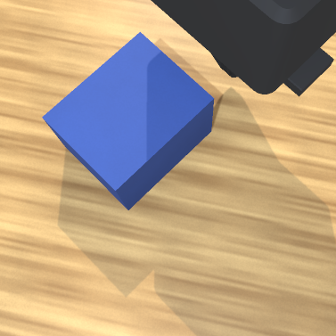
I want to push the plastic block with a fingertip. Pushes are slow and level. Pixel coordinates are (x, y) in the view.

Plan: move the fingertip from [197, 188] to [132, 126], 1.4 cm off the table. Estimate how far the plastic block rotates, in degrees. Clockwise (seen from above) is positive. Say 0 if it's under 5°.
0
